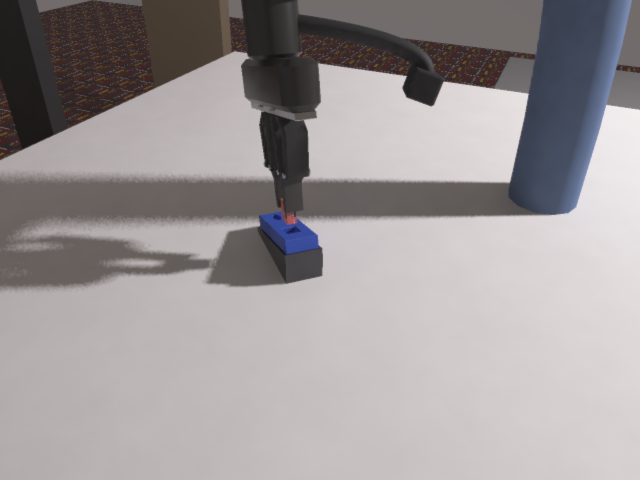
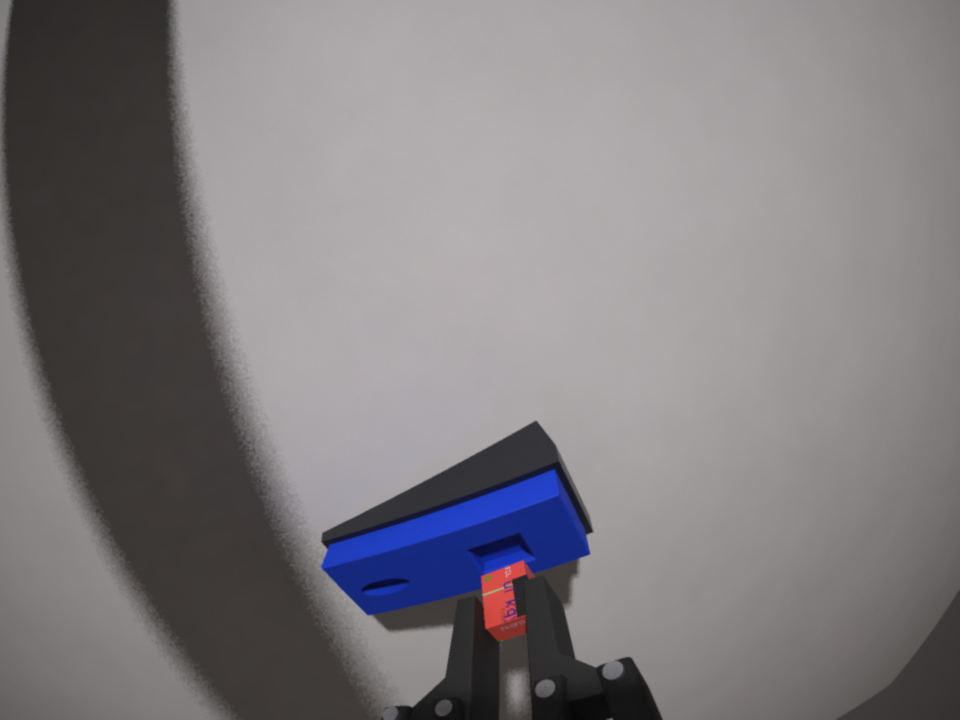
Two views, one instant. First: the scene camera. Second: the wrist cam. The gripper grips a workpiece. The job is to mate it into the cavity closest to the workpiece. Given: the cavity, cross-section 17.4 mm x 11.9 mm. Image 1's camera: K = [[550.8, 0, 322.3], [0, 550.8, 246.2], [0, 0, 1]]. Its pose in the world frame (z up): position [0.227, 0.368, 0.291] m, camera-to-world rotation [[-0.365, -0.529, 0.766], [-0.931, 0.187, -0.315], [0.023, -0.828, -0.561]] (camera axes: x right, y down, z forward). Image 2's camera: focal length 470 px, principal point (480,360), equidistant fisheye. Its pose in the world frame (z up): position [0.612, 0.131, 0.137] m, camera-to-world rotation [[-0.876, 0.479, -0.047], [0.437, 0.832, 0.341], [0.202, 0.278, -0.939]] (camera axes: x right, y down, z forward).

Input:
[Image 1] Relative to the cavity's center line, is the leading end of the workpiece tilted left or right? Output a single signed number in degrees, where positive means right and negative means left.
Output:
0
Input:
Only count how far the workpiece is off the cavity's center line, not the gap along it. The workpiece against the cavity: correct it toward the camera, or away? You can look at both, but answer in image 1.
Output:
away
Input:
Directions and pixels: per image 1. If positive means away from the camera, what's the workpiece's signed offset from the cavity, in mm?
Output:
-2.2 mm
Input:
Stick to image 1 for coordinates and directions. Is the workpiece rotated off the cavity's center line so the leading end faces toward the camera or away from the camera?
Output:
away
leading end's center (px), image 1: (289,221)
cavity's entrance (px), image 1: (290,229)
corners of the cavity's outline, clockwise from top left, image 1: (281,228), (294,226), (300,231), (287,233)
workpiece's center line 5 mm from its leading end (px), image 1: (289,216)
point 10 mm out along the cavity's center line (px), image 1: (290,219)
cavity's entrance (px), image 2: (500,555)
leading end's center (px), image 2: (508,575)
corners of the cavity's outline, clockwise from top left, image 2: (468,551), (518,535), (532,558), (484,573)
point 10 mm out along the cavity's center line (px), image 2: (500,578)
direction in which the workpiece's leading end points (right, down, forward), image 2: [-0.06, -0.38, 0.92]
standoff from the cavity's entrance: 8.9 mm
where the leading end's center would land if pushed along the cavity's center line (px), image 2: (507,555)
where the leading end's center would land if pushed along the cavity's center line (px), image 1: (290,230)
